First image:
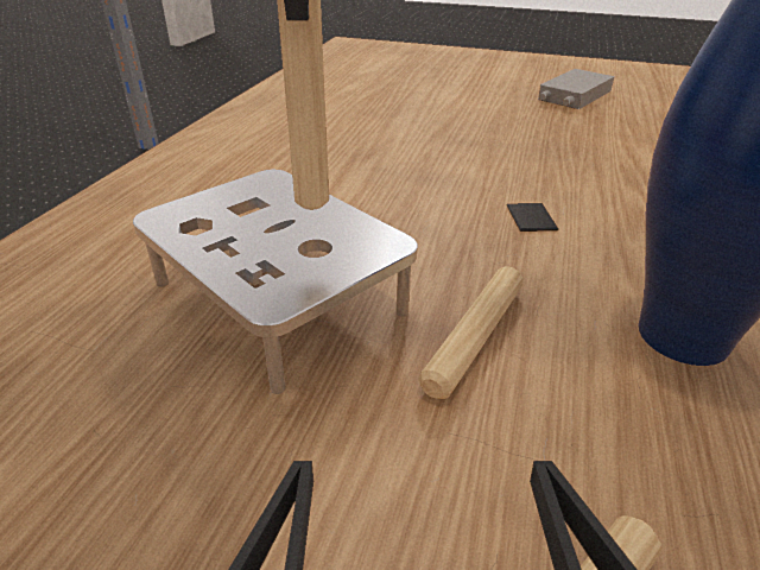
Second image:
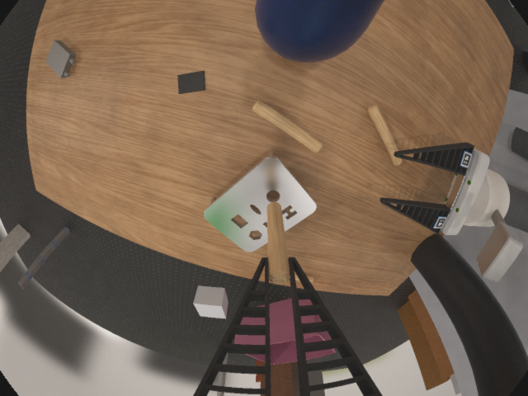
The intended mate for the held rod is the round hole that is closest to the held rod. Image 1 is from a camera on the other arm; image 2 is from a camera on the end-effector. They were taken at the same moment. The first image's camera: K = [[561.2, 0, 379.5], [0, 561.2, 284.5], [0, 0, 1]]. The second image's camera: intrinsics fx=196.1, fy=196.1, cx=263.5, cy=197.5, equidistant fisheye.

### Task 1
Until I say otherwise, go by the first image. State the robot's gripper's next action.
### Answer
It's lined up and straight, so slide it straight in.

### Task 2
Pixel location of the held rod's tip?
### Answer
(312, 204)

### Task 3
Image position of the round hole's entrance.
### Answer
(315, 248)

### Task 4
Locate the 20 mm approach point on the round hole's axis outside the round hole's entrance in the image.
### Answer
(311, 197)

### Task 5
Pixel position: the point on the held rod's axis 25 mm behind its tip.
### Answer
(307, 131)

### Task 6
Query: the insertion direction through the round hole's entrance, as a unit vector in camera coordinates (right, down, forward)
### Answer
[-0.01, 0.81, 0.59]

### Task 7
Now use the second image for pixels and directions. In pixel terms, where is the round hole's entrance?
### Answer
(273, 196)

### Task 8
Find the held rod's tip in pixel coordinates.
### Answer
(274, 206)

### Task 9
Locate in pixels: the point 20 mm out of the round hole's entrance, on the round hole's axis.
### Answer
(274, 208)

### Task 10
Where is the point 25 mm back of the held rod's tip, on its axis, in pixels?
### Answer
(275, 225)

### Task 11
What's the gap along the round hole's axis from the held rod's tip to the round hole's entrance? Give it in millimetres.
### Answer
17 mm

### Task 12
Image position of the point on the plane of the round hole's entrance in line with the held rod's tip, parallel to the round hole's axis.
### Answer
(273, 196)

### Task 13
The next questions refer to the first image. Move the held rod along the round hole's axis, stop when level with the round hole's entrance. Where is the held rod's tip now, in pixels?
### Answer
(315, 248)
